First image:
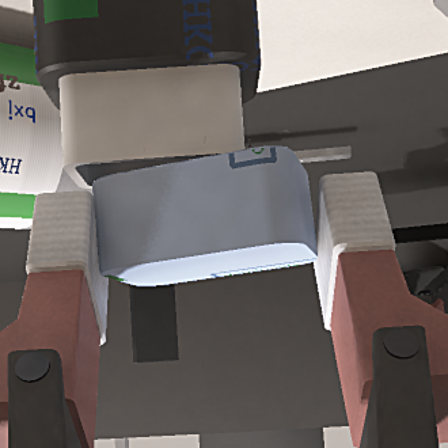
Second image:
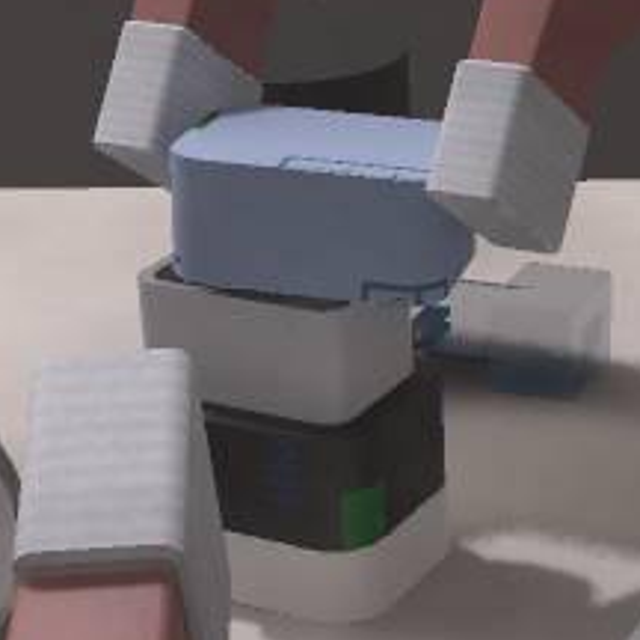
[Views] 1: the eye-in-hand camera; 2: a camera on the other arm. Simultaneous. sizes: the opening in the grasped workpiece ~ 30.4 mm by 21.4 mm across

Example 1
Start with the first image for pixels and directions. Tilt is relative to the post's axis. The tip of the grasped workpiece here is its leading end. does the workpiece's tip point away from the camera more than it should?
yes

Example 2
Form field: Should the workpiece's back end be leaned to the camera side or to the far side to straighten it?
The back end should be leaned 3° to the far side.

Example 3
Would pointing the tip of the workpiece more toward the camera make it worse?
No

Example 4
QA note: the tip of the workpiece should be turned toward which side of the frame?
Right

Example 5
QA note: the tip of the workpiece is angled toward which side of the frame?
Left

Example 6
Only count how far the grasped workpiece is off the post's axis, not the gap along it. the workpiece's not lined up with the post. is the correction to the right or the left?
to the left
